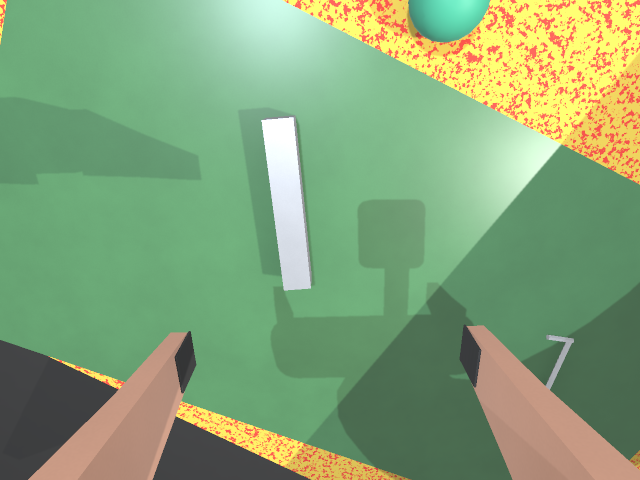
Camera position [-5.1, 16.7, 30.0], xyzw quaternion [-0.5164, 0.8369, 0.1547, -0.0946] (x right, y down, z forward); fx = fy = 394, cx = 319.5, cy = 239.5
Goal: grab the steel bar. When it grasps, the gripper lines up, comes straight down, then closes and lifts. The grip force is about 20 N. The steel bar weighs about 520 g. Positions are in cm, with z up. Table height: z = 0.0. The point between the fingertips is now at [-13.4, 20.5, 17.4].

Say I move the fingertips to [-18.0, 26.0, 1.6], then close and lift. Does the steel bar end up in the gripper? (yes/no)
no

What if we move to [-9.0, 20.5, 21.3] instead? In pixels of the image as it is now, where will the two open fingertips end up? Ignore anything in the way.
[53, 311] and [453, 302]

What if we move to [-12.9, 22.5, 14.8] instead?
[167, 320] and [395, 314]

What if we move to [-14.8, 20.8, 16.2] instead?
[216, 357] and [457, 352]

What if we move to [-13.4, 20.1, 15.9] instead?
[214, 320] and [459, 315]

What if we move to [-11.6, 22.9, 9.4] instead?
[185, 253] and [364, 248]

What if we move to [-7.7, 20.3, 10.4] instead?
[178, 176] and [382, 170]

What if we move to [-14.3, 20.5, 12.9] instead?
[231, 305] and [436, 300]

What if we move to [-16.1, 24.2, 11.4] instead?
[197, 342] and [378, 338]
